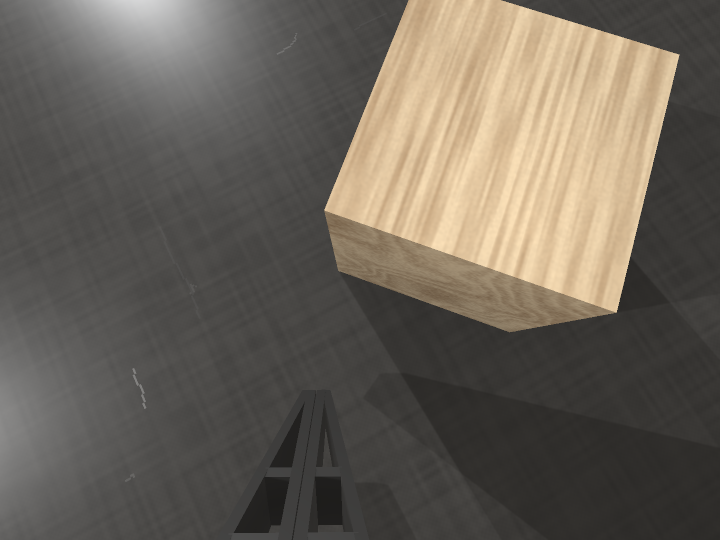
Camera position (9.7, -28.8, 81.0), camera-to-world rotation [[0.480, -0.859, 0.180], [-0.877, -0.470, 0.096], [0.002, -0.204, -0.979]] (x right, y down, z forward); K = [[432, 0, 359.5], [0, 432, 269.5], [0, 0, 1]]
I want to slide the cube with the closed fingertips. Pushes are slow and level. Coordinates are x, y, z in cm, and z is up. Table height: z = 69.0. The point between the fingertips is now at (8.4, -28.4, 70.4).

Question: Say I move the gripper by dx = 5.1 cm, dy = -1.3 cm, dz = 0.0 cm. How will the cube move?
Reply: It slides, and turns counterclockwise by about 15° (seen from above).

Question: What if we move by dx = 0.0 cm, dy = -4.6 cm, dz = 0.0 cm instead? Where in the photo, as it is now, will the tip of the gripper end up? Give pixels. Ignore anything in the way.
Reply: (493, 503)

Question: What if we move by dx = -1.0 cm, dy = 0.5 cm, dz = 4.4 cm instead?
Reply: (219, 481)

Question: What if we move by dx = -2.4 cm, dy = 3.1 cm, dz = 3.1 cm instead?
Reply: (61, 459)
